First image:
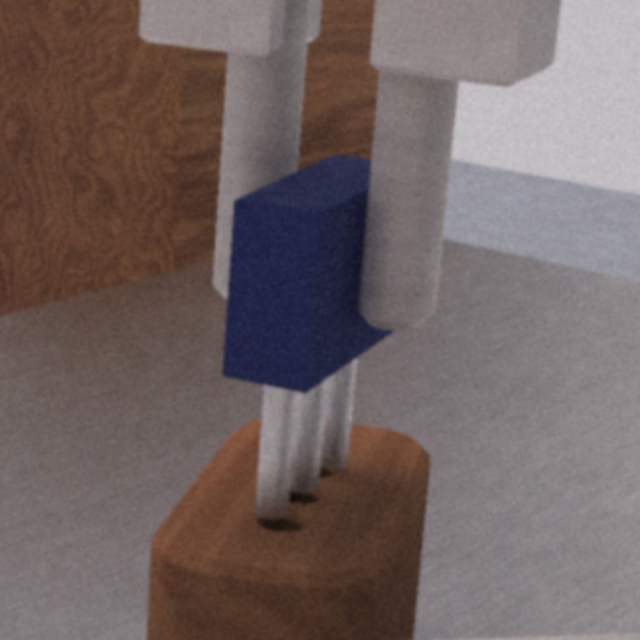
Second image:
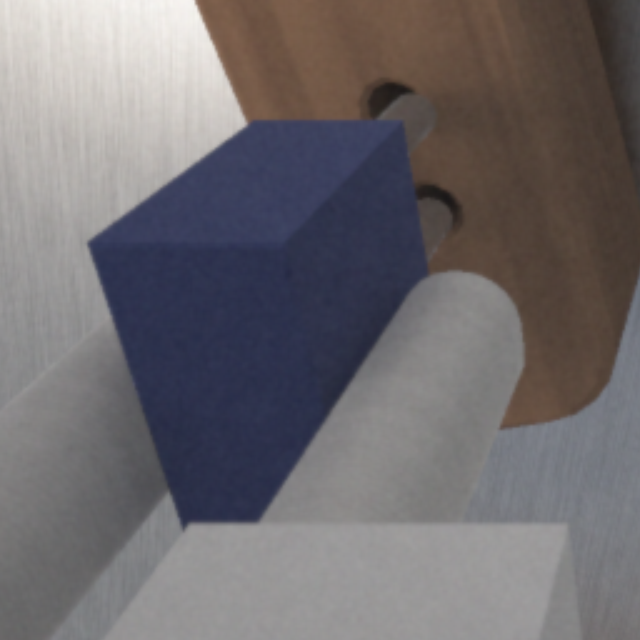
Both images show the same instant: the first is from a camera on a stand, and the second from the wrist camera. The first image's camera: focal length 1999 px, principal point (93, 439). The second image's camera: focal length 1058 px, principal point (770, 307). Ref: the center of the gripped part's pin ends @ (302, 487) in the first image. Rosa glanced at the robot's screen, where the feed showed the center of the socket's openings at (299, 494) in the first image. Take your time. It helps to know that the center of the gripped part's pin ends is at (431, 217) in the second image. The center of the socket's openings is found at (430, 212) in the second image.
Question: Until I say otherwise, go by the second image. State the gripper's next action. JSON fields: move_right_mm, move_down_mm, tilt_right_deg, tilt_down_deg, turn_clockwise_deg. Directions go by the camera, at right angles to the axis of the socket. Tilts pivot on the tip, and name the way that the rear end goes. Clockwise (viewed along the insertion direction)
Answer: {"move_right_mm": -0.5, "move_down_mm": -0.1, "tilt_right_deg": -1, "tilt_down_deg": 0, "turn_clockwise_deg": -11}
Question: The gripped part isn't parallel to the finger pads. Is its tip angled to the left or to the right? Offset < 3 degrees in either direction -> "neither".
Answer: neither
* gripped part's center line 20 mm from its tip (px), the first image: (313, 363)
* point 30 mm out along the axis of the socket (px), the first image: (313, 305)
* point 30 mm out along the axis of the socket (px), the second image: (330, 341)
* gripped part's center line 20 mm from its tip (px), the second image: (373, 299)
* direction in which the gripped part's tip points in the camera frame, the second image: [0.00, -0.47, 0.88]
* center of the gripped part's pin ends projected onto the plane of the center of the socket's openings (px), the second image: (434, 213)
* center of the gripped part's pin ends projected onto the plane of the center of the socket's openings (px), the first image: (302, 495)
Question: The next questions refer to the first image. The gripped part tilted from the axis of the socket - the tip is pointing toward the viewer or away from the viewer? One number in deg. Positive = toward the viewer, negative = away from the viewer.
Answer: -0.6
